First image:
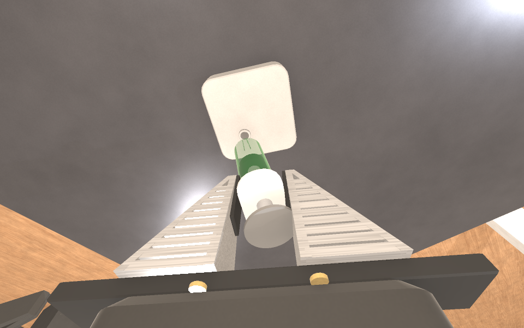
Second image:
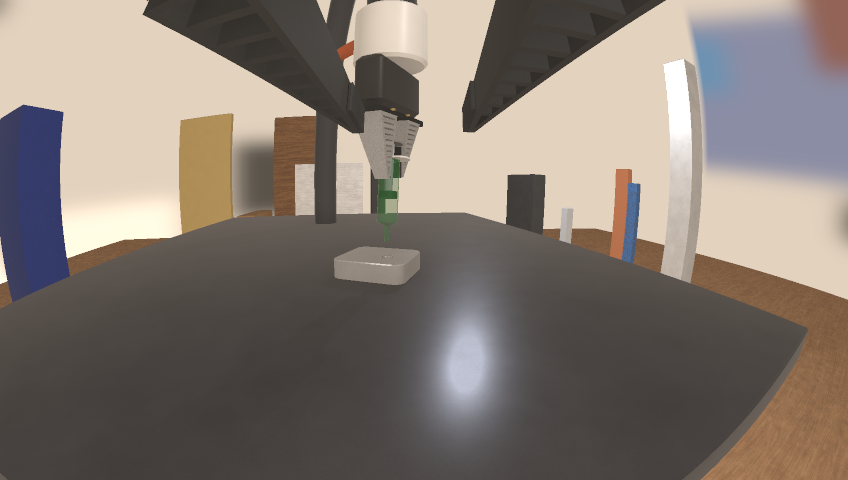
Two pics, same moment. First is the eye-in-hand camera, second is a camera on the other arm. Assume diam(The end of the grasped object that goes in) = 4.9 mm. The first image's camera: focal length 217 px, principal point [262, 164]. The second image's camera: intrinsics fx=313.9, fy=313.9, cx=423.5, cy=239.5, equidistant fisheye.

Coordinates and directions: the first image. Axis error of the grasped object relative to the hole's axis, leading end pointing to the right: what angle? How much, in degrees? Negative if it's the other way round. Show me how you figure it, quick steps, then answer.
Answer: Leading end at [244, 140]
50 mm back along its center line: [255, 174]
If it were straight, that would be at [243, 178]
The difference has a component of 11.9 px to the right
At about 1.75 px/mm, that's 11.9 / 1.75 = 6.8 mm
Its rear end leans asin(6.8 / 50) = 8° that way, so its leading end points to the left
Answer: -8
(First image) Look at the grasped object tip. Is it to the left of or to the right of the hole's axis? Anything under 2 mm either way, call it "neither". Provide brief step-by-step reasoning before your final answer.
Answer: Leading end at [244, 140], hole at [244, 135]
Gap along the axis ≈ 12.2 mm
Pushed straight in, it lands at [245, 134]
Its miss has a component of 0.5 px to the right
Scale that way ≈ 1.23 px/mm
Offset = 0.5 / 1.23 = 0.4 mm
Answer: neither
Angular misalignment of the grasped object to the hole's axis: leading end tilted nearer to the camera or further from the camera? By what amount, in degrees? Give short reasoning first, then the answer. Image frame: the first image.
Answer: Leading end at [244, 140]
50 mm back along its center line: [255, 174]
If it were straight, that would be at [243, 178]
The difference has a component of 3.8 px nearer to the camera
At about 1.43 px/mm, that's 3.8 / 1.43 = 2.7 mm
Its rear end leans asin(2.7 / 50) = 3° that way, so its leading end points further from the camera
Answer: 3° further
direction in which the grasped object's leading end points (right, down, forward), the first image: [-0.19, -0.48, 0.86]
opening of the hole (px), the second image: [387, 255]
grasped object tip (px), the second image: [386, 241]
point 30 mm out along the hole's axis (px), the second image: [387, 222]
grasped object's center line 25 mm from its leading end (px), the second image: [387, 214]
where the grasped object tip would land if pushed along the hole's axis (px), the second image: [386, 254]
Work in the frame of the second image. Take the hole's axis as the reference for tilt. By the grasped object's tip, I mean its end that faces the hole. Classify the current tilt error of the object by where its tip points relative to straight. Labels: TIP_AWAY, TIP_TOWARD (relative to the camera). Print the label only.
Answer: TIP_TOWARD
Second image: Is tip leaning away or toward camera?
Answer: toward
